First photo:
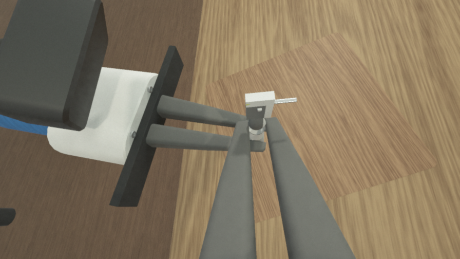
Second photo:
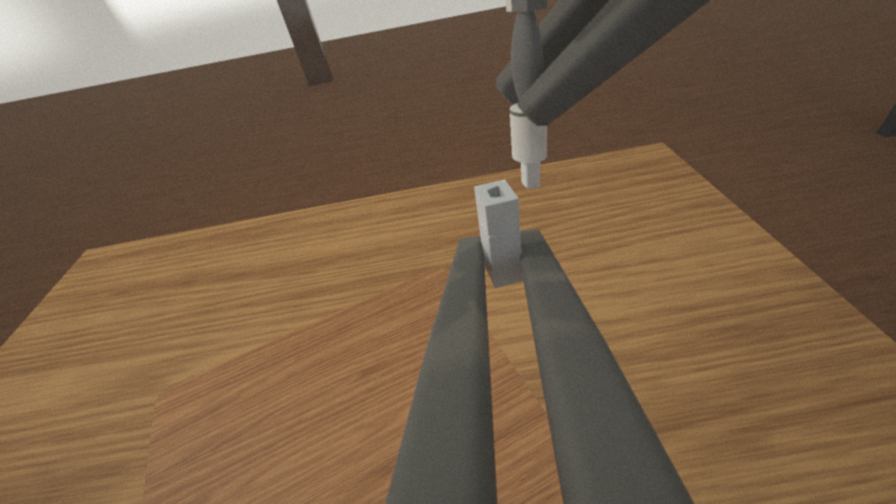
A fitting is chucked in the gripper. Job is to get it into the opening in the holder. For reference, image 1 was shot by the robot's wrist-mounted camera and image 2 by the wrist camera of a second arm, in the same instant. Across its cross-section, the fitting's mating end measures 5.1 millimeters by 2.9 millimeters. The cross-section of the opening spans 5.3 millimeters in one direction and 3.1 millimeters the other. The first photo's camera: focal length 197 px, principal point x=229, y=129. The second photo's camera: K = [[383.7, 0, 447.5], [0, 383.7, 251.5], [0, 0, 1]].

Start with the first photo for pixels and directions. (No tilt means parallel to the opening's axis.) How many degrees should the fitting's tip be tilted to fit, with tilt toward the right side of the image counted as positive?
3°

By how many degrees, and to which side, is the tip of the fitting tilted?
3° to the left

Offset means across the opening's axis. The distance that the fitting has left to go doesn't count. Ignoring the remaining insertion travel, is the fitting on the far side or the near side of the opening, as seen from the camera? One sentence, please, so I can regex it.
It is on the near side.

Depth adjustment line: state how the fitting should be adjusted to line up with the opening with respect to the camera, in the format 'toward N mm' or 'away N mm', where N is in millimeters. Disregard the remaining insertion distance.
away 7.7 mm

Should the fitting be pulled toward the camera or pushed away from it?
pushed
